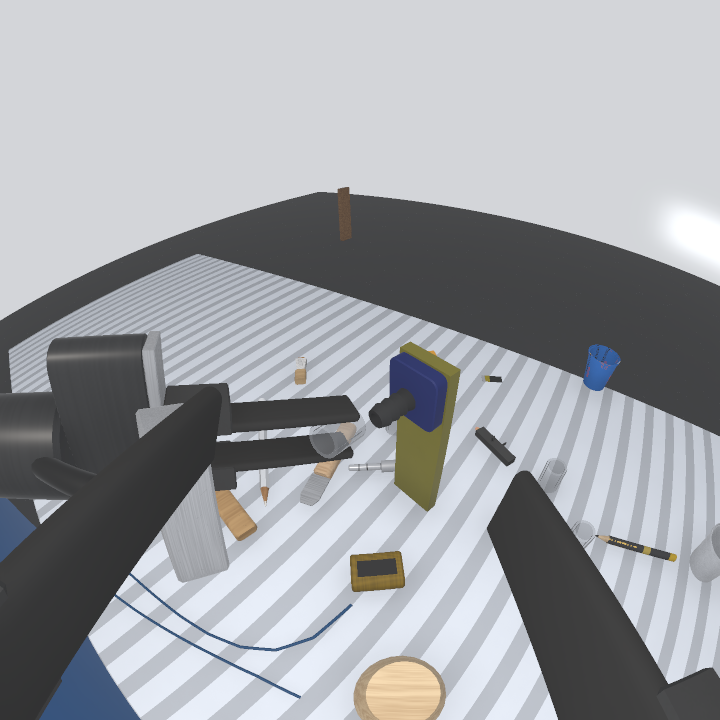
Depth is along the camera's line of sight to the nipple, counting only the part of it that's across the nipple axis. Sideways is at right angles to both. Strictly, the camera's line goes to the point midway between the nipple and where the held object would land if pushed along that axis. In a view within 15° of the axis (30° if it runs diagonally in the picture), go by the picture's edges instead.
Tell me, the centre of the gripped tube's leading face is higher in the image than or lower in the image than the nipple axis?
Higher
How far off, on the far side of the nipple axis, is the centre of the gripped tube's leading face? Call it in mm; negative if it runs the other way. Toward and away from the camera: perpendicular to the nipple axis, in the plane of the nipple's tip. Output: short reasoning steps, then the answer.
Leading end at (351,423), nipple at (375,419)
Gap along the axis ≈ 10.1 mm
Pushed straight on, it lands at (364,415)
Its miss has a component of 7.0 px further from the camera
Scale that way ≈ 0.75 px/mm
Offset = 7.0 / 0.75 = 9.3 mm
=> 9.3
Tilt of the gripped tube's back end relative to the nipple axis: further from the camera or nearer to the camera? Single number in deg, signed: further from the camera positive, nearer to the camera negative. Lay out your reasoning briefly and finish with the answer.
Leading end at (351,423)
20 mm back along its center line: (330,436)
If it were straight, that would be at (325,439)
The difference has a component of 4.0 px nearer to the camera
At about 0.59 px/mm, that's 4.0 / 0.59 = 6.8 mm
Its back end leans asin(6.8 / 20) = 20° that way, so its leading end points further from the camera
=> -20
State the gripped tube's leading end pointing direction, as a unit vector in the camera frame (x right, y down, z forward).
[0.58, -0.27, 0.77]
